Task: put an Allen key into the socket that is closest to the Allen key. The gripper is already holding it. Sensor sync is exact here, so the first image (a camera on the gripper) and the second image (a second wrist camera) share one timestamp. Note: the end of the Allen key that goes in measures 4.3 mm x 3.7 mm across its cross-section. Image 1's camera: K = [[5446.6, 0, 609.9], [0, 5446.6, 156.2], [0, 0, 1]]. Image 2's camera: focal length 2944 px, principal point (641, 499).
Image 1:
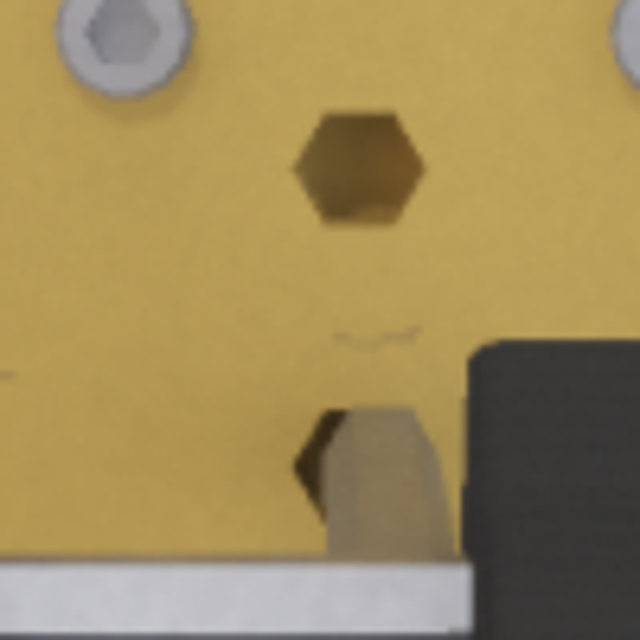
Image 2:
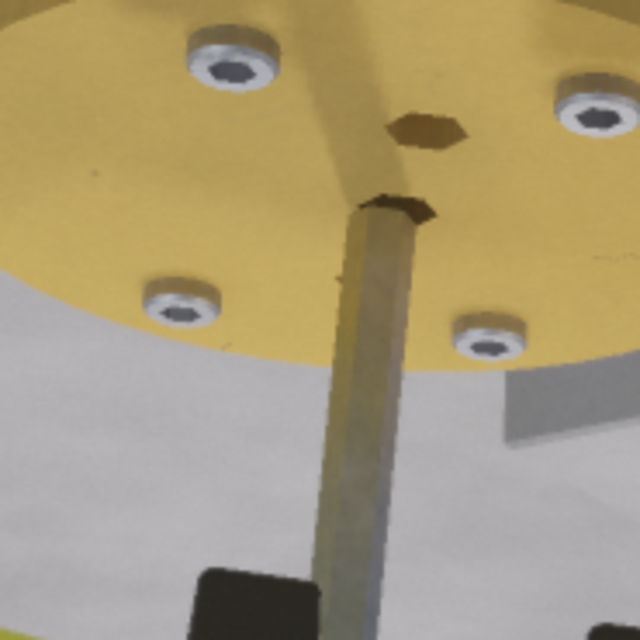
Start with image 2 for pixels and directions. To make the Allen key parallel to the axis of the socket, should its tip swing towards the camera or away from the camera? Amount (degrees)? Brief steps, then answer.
If it were straight, the Allen key would be seen about 65° from end-on
It's seen about 65° from end-on
Its tail end leans 65 - 65 = 0°
Answer: 0 deg
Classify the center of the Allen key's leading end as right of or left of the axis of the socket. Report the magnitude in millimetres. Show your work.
Tip at (382, 216), socket at (397, 211)
Gap along the axis ≈ 0.2 mm
Pushed straight in, it lands at (383, 213)
Its miss has a component of 14.8 px left
Scale that way ≈ 16.33 px/mm
Offset = 14.8 / 16.33 = 0.9 mm
Answer: Left, 0.9 mm
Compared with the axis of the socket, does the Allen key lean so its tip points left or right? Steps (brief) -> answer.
Tip at (382, 216)
20 mm back along its center line: (352, 522)
If it were straight, that would be at (364, 524)
The difference has a component of 12.3 px left
At about 16.96 px/mm, that's 12.3 / 16.96 = 0.7 mm
Its tail end leans asin(0.7 / 20) = 2° that way, so its tip points right
Answer: Right
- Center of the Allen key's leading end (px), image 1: (380, 453)
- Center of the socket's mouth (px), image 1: (358, 468)
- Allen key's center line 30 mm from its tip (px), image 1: (393, 580)
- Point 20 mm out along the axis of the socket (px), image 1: (342, 549)
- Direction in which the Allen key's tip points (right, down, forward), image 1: [-0.06, -0.08, 1.00]
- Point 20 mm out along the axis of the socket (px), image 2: (380, 518)
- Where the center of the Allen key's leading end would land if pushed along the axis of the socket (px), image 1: (381, 452)
